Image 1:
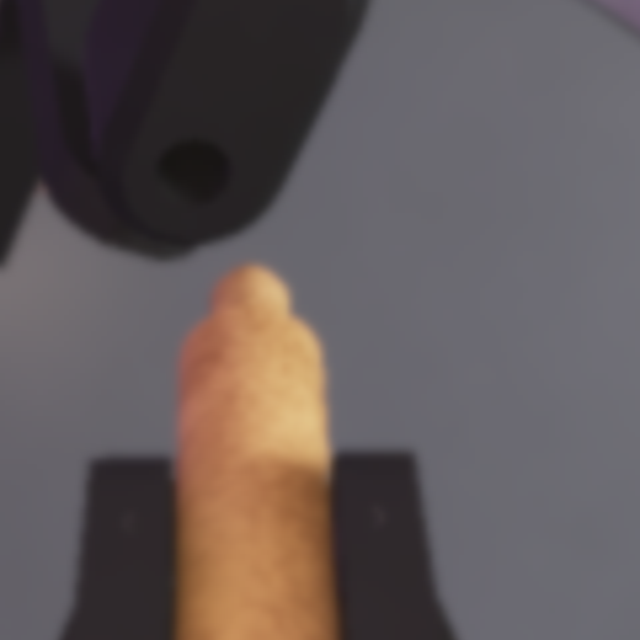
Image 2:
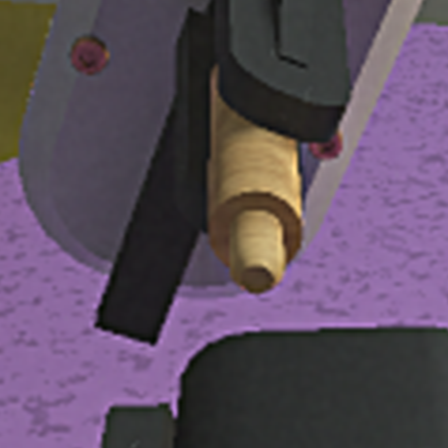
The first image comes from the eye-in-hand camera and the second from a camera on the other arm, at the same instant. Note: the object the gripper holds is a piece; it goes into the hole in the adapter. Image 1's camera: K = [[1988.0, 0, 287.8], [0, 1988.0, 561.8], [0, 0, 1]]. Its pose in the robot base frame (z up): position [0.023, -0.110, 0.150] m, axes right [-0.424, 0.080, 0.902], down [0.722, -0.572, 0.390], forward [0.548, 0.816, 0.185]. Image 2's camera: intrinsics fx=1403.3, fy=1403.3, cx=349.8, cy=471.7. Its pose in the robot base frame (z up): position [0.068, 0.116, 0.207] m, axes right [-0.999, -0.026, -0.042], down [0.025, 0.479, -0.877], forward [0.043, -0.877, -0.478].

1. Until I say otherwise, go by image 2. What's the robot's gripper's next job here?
Tilt the piece's rear end 6° toward the camera, pivoting on its tip. Move the piece 0.9 mm right and 2.8 mm away from the camera. Then guide it straight in.
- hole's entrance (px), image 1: (193, 173)
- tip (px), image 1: (248, 284)
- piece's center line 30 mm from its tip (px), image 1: (256, 618)
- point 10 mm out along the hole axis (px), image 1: (209, 259)
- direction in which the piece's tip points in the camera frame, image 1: [-0.03, -0.69, 0.73]
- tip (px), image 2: (257, 280)
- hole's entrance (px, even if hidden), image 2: (264, 384)
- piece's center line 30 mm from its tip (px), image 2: (252, 133)
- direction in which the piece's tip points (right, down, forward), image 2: [0.07, 0.61, -0.79]
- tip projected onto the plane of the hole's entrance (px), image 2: (254, 357)
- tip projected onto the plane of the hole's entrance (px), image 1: (229, 193)
